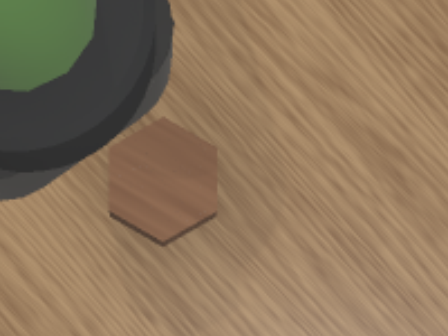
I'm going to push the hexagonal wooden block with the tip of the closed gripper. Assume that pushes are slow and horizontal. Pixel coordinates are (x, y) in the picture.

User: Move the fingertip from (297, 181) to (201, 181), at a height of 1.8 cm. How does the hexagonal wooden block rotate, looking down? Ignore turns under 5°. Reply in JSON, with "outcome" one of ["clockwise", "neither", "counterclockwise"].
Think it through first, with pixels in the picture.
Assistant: In the picture, it goes mostly left.
The center of mass is at (163, 183).
The push's line passes through the center of mass.
Pushing left, through the center of mass, slides it with almost no turn.
Answer: {"outcome": "neither"}
